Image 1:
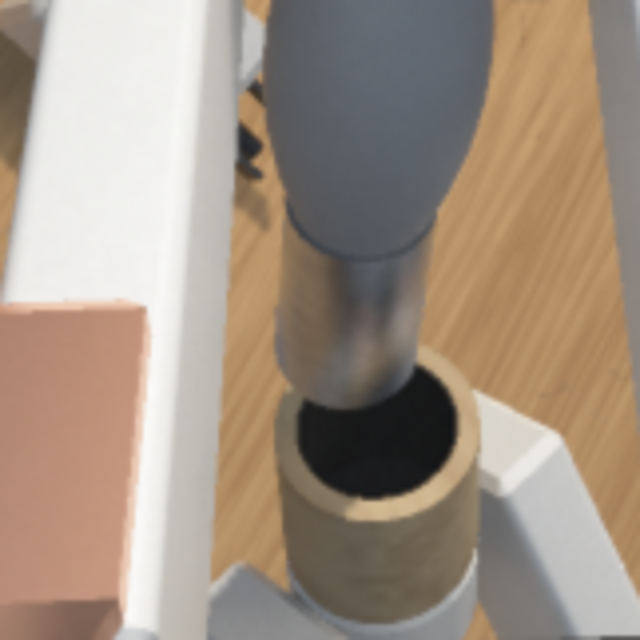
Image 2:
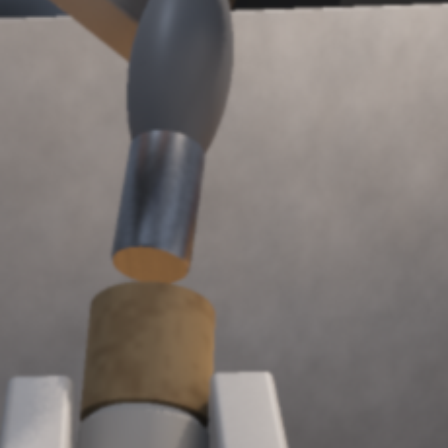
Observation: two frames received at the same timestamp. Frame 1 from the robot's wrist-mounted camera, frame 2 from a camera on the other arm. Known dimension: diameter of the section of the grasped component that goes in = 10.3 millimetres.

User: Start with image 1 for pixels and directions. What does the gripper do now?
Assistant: Tilt the grasped component's back end 6° left, pivoting on its tip. Move the grasped component 2 mm right and 1 mm closer to the camera. Then guide it straight in.
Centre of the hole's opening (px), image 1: (377, 425)
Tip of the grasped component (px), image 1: (346, 350)
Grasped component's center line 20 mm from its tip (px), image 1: (365, 165)
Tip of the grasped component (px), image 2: (150, 266)
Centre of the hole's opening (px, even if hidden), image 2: (152, 312)
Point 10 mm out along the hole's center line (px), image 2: (157, 242)
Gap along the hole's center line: 8 mm
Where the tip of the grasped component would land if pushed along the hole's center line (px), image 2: (146, 320)
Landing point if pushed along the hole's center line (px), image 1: (349, 412)
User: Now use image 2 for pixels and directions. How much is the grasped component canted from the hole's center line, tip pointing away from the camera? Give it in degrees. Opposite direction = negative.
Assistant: 4
